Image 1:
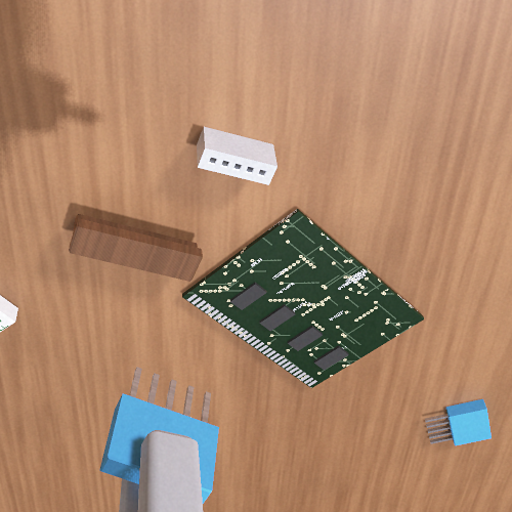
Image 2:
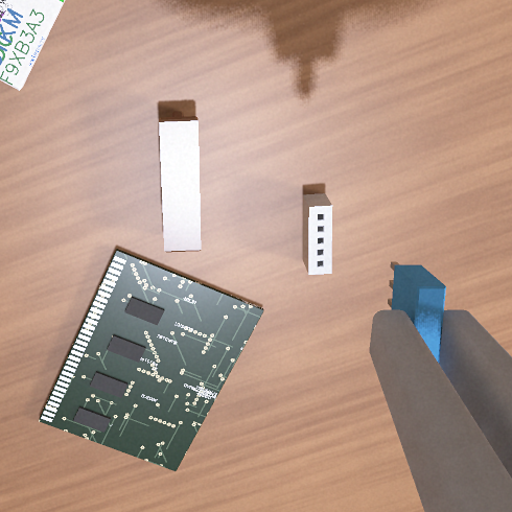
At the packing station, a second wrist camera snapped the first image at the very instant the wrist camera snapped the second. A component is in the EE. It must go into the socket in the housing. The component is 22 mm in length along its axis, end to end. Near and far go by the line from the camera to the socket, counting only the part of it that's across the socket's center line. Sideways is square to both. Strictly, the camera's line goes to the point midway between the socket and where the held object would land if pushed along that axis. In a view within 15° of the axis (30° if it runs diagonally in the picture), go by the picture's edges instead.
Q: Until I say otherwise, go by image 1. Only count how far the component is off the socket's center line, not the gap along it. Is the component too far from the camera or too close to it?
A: Too close to the camera, by 5 mm.

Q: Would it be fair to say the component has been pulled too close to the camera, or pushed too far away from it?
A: pulled

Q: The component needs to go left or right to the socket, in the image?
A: Right

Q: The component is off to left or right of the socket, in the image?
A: Left

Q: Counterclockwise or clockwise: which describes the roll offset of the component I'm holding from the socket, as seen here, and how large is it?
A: Clockwise, 4°.

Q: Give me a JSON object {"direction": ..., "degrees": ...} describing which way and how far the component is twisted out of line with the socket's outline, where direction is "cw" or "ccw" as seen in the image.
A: {"direction": "cw", "degrees": 4}

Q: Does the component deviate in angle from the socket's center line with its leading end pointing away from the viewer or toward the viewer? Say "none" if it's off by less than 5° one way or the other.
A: none
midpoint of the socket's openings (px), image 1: (237, 167)
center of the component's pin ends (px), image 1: (173, 381)
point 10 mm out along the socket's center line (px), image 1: (240, 189)
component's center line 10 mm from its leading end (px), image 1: (165, 423)
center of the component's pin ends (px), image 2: (390, 301)
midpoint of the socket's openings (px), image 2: (320, 240)
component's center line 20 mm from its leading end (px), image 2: (423, 337)
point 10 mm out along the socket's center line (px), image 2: (327, 254)
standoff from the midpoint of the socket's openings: 77 mm
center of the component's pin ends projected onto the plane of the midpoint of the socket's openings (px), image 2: (317, 179)
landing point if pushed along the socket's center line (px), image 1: (172, 154)

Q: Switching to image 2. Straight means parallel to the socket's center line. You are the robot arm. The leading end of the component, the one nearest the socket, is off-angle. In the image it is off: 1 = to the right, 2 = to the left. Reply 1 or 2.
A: 2
